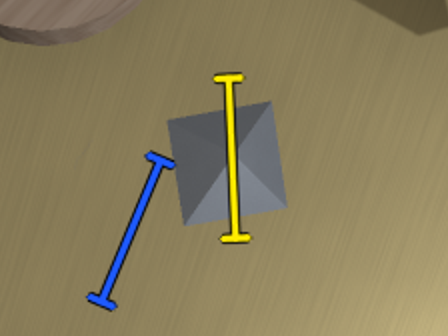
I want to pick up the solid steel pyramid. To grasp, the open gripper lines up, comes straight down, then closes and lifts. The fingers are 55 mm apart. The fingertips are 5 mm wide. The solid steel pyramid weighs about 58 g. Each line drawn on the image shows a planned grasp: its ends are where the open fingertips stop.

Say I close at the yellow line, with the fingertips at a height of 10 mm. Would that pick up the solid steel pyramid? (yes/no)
no
